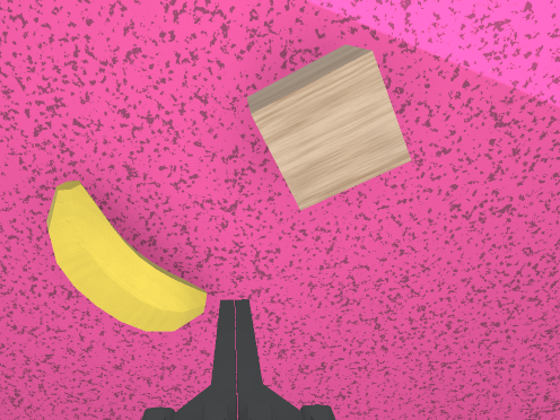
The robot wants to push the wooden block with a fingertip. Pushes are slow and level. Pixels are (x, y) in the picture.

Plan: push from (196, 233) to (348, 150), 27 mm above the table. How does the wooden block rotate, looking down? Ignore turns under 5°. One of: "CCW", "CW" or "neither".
CCW
